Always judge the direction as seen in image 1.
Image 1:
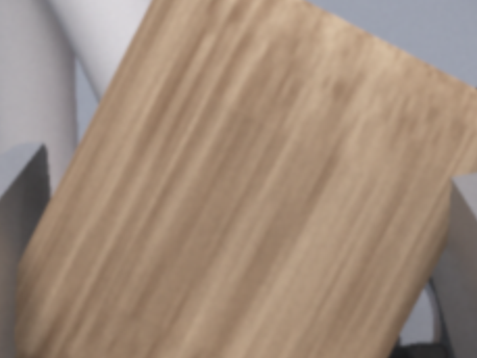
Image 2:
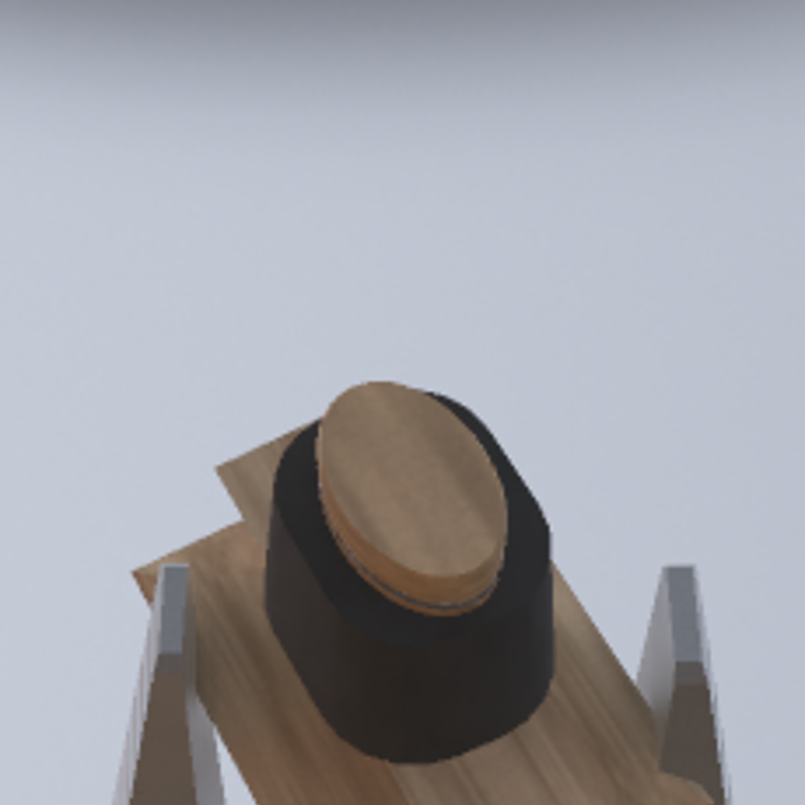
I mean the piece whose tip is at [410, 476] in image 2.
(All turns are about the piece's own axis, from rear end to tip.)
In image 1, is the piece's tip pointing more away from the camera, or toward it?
away
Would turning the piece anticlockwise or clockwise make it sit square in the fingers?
anticlockwise
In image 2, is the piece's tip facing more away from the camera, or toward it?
toward
